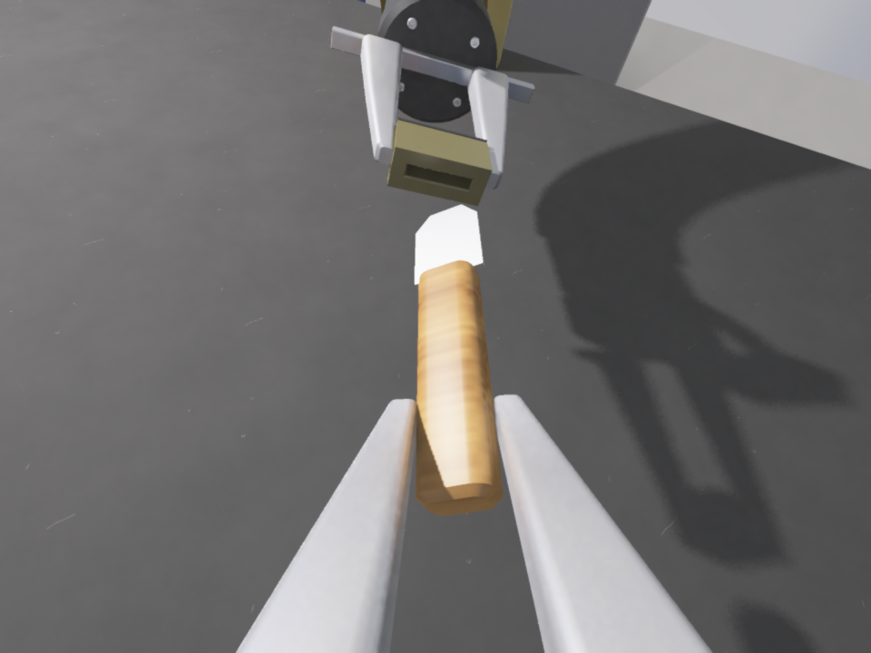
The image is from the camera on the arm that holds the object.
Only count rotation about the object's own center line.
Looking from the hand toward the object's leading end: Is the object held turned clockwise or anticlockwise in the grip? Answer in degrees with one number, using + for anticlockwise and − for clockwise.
+20

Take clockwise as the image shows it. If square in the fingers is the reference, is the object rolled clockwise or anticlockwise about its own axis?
Anticlockwise

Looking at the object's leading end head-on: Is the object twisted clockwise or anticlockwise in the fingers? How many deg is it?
Clockwise, 20 degrees
